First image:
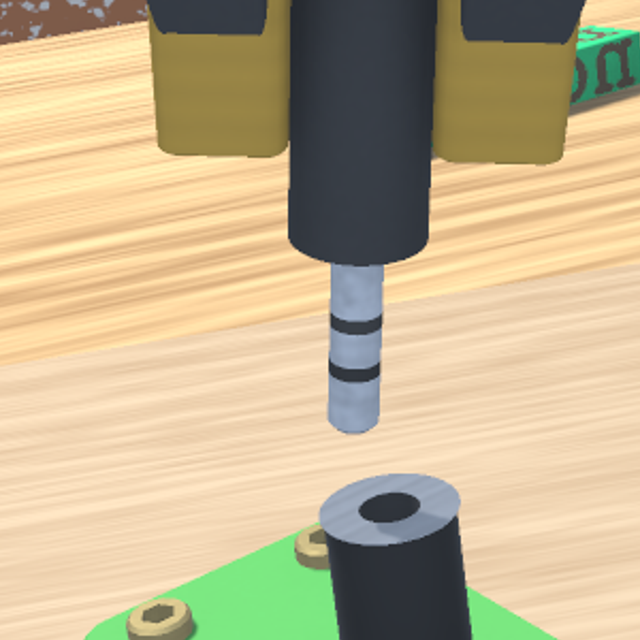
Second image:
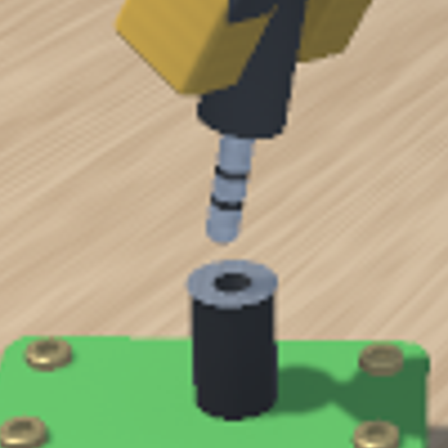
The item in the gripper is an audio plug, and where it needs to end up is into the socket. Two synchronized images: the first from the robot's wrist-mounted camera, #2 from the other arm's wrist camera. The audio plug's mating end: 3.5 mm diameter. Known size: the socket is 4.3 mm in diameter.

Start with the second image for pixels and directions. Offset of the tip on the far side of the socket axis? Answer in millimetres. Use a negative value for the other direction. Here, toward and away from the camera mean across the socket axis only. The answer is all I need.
-1
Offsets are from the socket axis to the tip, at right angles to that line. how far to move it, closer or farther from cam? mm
farther, 1 mm
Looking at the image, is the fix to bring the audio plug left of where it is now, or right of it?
The fix is to bring it right.
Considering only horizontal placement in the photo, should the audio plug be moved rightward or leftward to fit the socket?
It should be moved rightward.
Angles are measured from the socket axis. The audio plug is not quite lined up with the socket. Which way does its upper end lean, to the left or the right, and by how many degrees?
To the right, 10°
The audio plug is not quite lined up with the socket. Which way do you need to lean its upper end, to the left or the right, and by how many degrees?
To the left, 10°
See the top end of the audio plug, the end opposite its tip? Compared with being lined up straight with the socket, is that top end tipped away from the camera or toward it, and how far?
Away from the camera, 2 degrees.
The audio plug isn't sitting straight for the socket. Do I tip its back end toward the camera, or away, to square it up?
Toward
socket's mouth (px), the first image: (389, 507)
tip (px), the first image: (353, 424)
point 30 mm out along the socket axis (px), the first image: (335, 85)
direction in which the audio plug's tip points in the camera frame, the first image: [-0.03, 0.96, 0.29]
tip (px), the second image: (221, 238)
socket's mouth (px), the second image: (232, 283)
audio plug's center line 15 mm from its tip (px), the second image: (242, 111)
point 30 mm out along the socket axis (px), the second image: (223, 30)
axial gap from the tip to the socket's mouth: 6 mm
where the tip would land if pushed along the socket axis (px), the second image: (223, 290)
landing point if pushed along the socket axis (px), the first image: (364, 512)
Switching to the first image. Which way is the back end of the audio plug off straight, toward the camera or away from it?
Toward the camera, by 7°.
